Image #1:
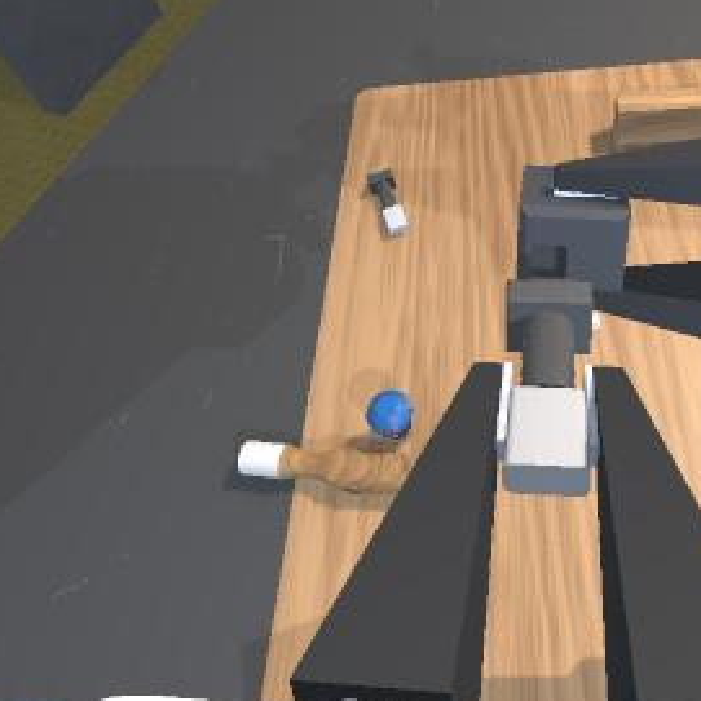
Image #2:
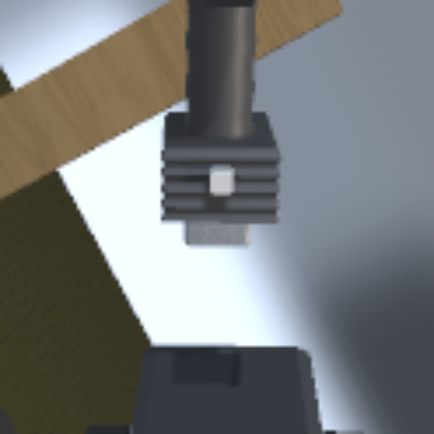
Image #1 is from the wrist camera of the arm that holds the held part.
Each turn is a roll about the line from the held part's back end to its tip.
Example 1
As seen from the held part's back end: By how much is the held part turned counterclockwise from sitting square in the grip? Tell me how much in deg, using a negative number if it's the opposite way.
0
